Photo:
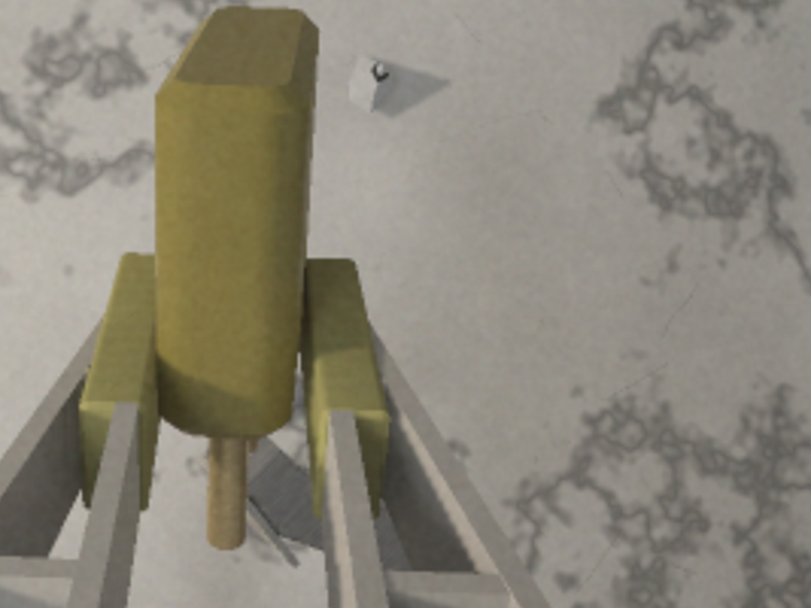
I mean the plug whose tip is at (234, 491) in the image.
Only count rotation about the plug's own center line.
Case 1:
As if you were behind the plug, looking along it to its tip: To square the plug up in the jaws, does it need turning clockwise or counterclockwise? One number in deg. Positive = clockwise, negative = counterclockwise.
-5
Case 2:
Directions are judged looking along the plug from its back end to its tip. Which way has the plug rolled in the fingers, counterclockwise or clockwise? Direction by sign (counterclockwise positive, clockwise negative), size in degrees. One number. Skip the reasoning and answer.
-5
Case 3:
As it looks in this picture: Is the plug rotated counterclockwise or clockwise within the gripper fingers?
clockwise
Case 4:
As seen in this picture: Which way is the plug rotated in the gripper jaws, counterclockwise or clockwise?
clockwise
